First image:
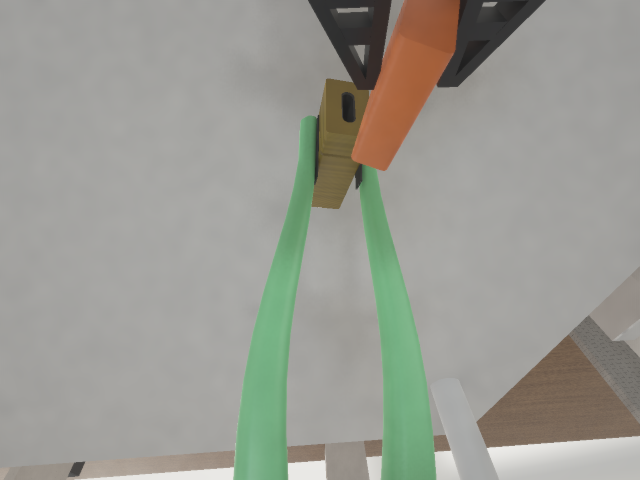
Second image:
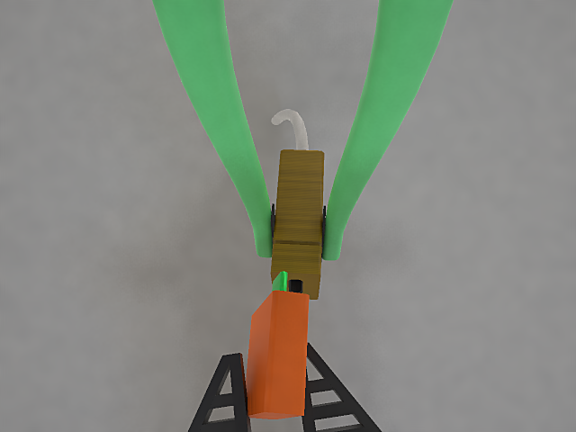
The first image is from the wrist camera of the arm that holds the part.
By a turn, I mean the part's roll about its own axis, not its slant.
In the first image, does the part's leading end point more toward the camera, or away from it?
Away
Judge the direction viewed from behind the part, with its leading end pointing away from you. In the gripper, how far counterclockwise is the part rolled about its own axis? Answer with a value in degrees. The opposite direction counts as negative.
-16
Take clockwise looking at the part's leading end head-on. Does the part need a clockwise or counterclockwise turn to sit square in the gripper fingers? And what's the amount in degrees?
16 degrees clockwise
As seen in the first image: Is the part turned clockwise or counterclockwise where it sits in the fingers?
Clockwise
